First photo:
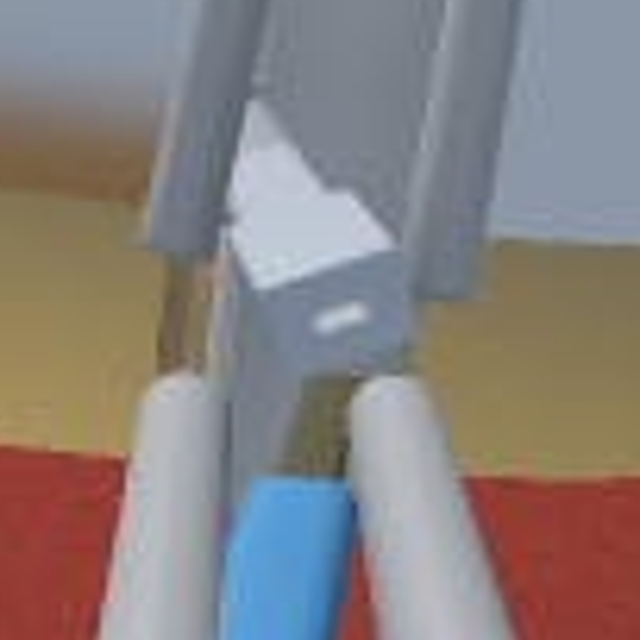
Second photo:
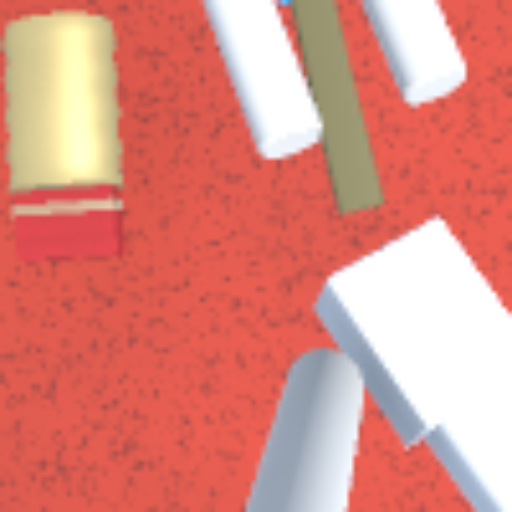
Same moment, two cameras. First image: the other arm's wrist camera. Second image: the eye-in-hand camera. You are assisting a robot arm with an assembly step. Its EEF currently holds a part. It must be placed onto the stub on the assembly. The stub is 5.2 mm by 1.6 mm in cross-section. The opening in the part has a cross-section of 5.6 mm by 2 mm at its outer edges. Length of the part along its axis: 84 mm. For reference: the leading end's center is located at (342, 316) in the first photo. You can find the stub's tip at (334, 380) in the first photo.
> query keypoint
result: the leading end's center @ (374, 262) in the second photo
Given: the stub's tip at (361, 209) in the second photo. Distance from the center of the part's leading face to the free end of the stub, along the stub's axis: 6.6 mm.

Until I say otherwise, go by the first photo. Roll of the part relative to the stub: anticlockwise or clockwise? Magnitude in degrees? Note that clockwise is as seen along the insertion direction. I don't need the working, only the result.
16 degrees clockwise
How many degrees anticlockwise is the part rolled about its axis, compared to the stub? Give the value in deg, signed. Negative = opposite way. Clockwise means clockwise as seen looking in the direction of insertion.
-16
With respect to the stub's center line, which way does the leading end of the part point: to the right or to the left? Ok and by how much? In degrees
20 degrees right
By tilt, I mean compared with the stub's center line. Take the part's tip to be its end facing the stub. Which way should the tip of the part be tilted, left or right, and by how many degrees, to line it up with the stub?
Left, 20 degrees
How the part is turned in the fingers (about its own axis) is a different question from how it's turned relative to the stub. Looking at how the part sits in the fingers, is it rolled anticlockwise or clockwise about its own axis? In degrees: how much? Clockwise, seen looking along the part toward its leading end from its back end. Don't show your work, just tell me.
16 degrees clockwise
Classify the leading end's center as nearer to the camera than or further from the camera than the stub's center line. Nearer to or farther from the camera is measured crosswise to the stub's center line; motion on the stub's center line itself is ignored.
nearer
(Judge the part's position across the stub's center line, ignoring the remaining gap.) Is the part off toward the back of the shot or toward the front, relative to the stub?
Toward the front
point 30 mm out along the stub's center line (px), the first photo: (360, 281)
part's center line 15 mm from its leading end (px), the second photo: (456, 380)
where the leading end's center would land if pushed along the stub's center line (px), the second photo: (359, 202)
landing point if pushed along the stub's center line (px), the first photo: (336, 340)
